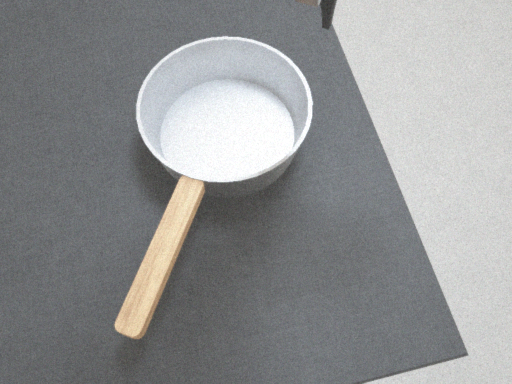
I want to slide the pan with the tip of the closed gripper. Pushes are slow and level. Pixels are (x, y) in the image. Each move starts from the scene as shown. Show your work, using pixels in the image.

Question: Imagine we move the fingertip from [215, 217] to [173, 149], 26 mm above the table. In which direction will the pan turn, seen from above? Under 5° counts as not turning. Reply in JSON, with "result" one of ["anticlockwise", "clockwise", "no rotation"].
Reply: Center of mass: [223, 131]
Looking along the push, its line passes 55 mm left of the center of mass.
Pushing on the left turns it clockwise.
Answer: {"result": "clockwise"}

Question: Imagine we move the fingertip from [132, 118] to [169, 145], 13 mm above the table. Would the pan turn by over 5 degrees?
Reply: Center of mass: [223, 131]
Looking along the push, its line passes 45 mm right of the center of mass.
Pushing on the right turns it counterclockwise.
Answer: Yes.

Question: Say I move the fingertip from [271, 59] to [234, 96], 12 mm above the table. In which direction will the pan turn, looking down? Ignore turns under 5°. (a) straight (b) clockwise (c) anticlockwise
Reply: Center of mass: [223, 131]
Looking along the push, its line passes 23 mm right of the center of mass.
Pushing on the right turns it counterclockwise.
Answer: c
